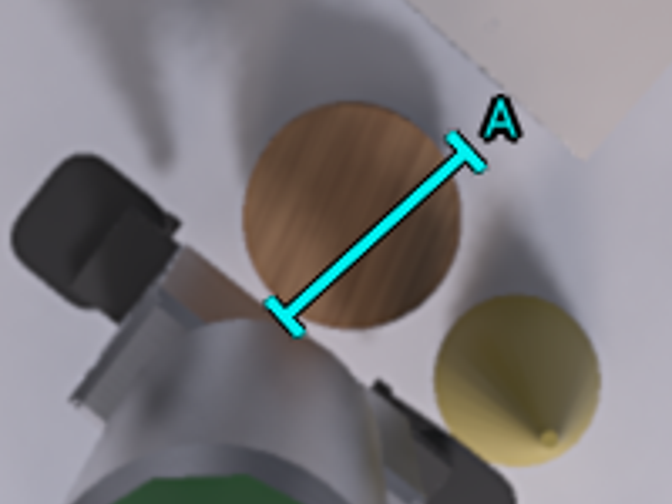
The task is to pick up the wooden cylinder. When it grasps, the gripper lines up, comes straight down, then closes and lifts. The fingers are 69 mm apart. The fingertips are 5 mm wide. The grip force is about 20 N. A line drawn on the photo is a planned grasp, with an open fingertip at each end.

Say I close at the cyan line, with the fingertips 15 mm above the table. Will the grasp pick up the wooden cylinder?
Yes
